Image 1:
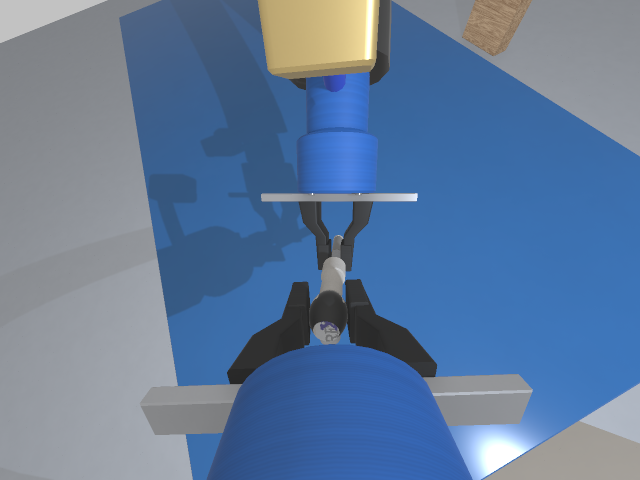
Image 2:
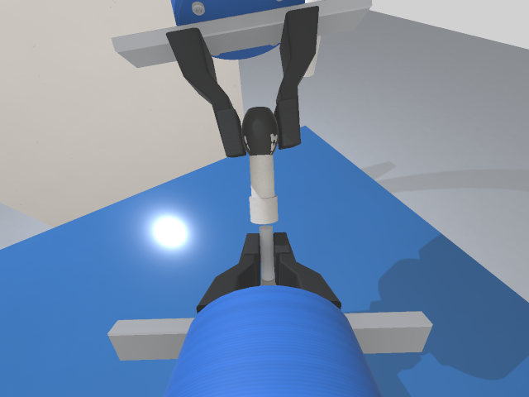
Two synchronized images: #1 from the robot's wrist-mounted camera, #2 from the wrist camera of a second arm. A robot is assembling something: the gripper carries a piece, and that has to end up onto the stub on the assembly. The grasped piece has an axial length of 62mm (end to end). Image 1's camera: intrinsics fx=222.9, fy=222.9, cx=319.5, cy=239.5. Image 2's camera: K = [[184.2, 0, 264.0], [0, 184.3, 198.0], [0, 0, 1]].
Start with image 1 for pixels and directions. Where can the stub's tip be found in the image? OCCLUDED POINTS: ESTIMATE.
(334, 274)

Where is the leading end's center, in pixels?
(334, 266)

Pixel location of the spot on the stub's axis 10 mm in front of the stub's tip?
(333, 281)

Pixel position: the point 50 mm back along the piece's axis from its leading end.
(328, 314)

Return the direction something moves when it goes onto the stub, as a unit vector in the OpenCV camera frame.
[0.12, -0.39, 0.91]

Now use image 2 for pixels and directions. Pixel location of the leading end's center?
(264, 220)

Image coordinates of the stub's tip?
(265, 227)

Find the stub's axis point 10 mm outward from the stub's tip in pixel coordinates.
(265, 212)

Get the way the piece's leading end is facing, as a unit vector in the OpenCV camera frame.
[0.05, 0.99, 0.15]

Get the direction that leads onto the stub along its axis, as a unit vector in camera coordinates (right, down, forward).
[0.05, 0.99, 0.15]

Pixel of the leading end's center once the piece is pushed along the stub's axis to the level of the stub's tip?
(265, 233)

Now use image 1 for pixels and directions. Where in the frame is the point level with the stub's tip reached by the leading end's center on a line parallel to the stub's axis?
(335, 261)

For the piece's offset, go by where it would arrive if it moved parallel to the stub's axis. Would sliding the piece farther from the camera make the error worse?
No

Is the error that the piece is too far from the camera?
No

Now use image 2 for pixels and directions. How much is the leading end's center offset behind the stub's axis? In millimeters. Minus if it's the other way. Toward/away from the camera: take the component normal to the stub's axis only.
-11.8

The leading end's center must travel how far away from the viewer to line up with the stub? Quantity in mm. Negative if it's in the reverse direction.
11.8
